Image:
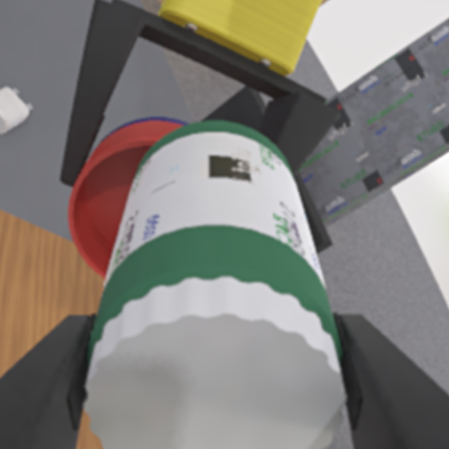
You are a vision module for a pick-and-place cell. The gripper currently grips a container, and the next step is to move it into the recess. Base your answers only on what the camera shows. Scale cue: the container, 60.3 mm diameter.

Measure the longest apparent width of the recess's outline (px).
160

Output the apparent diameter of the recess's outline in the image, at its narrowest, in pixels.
143

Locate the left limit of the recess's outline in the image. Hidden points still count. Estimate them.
[72, 214]

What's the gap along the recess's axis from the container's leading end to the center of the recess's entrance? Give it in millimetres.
1.8 mm

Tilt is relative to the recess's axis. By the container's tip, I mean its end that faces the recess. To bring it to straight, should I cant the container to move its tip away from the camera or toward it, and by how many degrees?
Tip away from the camera, 2°

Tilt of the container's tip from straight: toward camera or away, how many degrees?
Toward, 2°

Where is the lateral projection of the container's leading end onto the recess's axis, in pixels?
[151, 224]

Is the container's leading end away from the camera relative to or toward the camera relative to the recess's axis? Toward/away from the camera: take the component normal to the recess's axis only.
Toward

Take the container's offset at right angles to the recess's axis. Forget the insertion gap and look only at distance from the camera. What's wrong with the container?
Too close to the camera.

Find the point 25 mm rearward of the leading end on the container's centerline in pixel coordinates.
[214, 228]

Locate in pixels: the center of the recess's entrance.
[151, 222]

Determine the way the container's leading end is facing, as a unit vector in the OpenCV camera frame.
[0.01, -0.57, 0.82]

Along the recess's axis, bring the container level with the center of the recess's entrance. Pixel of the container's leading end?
[213, 193]

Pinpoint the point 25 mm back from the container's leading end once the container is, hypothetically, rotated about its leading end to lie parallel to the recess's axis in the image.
[214, 225]

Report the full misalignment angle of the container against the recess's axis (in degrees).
2
